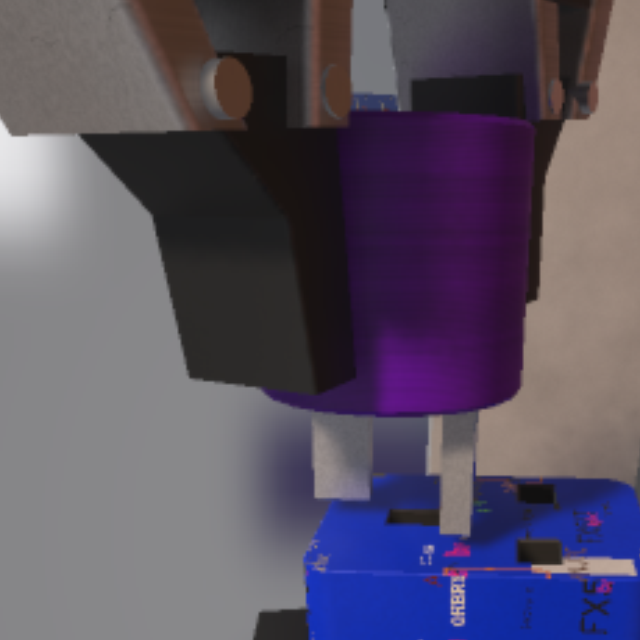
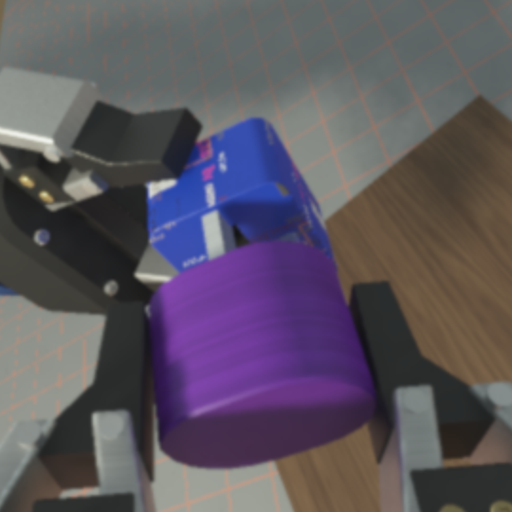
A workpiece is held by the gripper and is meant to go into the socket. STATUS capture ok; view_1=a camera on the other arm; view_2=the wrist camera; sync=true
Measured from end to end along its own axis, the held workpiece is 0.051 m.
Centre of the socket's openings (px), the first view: [472, 518]
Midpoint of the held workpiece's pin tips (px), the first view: [395, 499]
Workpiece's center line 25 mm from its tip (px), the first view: [395, 327]
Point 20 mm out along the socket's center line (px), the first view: [473, 383]
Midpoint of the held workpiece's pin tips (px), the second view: [230, 236]
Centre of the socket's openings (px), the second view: [246, 254]
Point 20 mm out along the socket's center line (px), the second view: [256, 317]
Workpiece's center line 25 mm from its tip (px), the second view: [247, 321]
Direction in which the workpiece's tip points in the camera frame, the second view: [-0.12, -0.75, 0.65]
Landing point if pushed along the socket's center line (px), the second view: [229, 229]
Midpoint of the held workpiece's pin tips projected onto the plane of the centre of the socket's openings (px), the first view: [395, 514]
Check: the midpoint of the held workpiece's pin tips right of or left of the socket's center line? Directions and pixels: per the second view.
Left
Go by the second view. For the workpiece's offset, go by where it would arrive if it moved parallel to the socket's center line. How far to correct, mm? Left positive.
-3 mm
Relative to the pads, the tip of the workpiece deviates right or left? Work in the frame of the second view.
Left
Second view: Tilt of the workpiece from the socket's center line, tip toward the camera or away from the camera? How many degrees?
1° toward
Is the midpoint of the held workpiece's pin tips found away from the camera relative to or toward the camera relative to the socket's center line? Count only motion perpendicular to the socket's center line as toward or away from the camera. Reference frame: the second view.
Toward
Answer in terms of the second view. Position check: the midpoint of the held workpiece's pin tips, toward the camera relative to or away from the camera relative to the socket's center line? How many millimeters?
11 mm toward
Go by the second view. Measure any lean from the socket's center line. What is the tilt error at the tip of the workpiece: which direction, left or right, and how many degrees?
Left, 2°
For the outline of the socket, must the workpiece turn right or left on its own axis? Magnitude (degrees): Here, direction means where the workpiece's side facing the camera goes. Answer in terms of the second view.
1° right
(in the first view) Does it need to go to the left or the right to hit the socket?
right
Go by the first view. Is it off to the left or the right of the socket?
left
